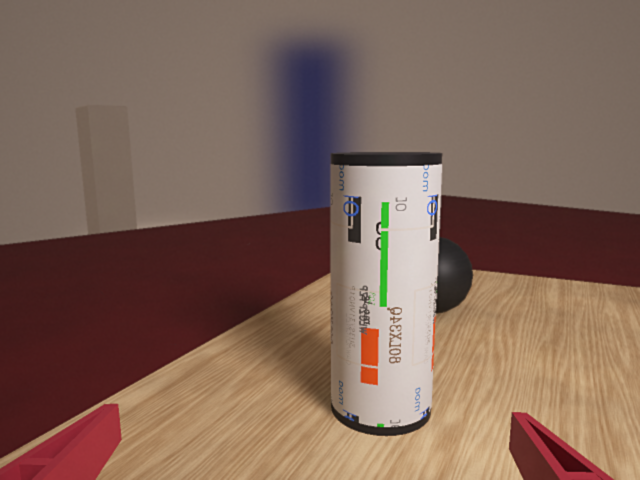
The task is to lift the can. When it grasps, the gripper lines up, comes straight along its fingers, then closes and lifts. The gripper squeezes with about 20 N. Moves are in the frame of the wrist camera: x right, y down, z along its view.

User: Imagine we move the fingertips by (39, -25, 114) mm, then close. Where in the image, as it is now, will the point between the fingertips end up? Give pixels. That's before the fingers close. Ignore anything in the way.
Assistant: (393, 286)

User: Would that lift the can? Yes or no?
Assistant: Yes

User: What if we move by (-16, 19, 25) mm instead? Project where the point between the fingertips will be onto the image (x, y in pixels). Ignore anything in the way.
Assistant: (260, 455)
